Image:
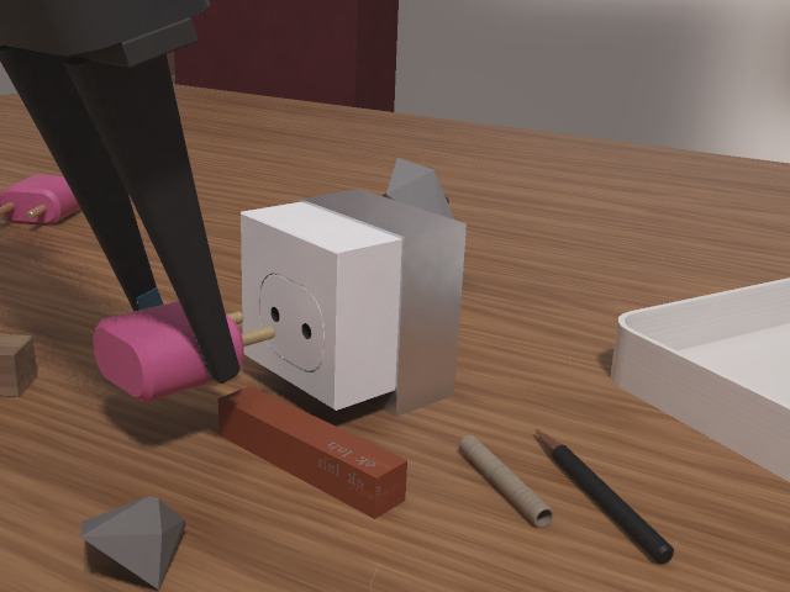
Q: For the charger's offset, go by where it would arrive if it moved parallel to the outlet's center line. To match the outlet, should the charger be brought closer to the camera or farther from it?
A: Closer
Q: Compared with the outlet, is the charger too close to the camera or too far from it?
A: Too far
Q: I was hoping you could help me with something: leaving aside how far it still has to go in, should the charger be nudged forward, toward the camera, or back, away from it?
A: forward
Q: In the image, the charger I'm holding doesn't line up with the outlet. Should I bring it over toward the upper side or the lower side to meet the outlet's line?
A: lower
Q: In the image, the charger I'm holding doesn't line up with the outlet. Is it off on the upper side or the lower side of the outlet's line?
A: upper
